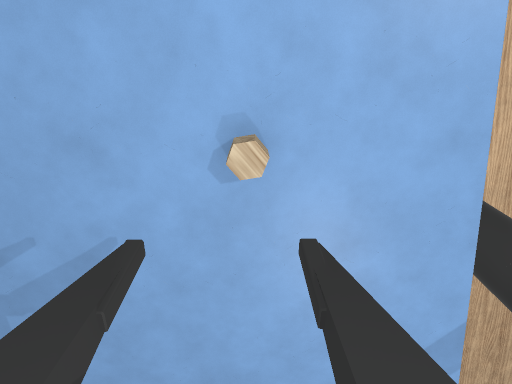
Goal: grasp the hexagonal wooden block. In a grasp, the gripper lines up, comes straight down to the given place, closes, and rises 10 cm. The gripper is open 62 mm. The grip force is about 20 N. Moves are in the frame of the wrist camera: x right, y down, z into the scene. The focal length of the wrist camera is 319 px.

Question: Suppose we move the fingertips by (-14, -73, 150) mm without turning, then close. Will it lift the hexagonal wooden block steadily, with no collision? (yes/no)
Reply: no
